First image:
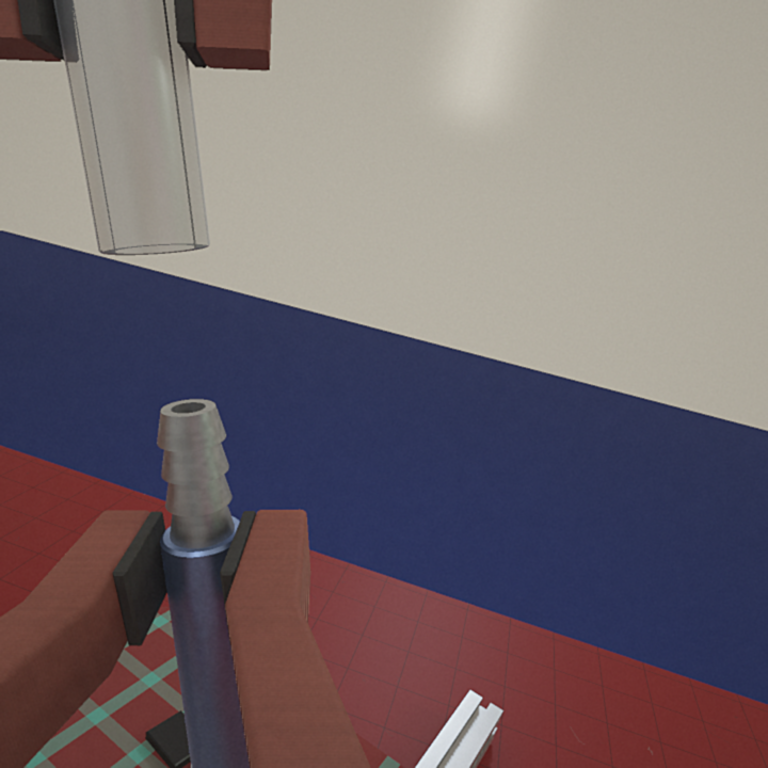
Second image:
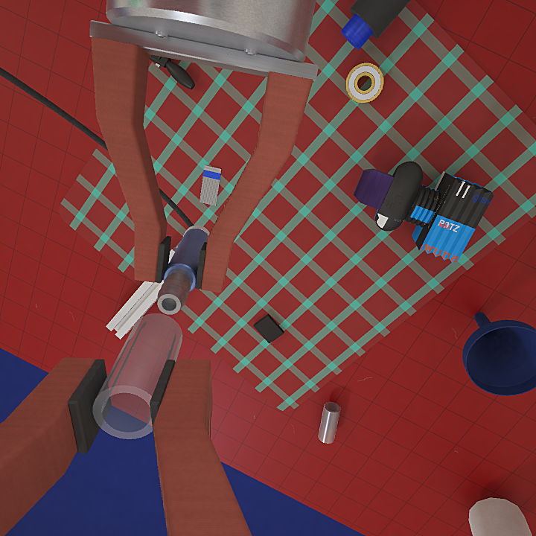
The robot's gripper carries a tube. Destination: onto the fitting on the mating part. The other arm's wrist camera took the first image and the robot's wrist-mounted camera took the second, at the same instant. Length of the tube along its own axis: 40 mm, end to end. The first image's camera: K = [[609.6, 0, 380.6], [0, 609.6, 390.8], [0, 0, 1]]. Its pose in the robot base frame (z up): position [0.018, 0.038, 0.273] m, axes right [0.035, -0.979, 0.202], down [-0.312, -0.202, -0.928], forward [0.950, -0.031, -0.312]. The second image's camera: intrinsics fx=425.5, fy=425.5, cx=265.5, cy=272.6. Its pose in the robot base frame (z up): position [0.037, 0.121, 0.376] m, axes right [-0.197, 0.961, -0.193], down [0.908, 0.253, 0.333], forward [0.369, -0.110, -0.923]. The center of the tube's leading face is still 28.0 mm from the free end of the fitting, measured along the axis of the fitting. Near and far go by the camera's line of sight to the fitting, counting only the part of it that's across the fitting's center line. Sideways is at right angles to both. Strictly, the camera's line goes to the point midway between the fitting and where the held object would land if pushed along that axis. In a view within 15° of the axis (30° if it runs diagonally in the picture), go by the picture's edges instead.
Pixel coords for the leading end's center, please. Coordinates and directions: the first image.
(156, 249)
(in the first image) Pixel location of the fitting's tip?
(188, 407)
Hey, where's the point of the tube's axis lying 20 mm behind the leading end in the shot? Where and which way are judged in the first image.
(135, 112)
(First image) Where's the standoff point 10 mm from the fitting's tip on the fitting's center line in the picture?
(182, 353)
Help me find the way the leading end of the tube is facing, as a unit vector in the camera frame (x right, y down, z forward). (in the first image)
[0.03, 0.94, 0.33]
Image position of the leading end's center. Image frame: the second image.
(157, 335)
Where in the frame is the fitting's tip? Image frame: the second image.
(169, 304)
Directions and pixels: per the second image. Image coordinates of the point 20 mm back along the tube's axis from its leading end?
(144, 368)
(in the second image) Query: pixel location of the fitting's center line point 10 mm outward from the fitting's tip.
(164, 316)
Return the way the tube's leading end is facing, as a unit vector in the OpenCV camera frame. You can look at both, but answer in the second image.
[-0.04, -0.36, 0.93]
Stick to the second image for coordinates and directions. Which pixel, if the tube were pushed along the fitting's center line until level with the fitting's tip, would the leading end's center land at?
(173, 298)
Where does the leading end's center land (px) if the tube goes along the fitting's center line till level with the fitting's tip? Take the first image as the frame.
(176, 412)
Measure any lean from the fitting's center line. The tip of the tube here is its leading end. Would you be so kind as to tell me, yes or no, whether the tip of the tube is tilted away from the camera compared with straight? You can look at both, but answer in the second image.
Yes
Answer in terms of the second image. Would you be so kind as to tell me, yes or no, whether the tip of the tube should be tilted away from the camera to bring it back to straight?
No
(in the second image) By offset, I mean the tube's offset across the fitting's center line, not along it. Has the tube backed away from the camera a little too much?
No
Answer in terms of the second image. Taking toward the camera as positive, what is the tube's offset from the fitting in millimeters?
3.0 mm
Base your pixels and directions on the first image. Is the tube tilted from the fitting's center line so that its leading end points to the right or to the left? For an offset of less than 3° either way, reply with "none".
none
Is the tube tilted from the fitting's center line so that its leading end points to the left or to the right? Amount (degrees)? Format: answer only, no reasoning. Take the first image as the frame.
Right, 1°
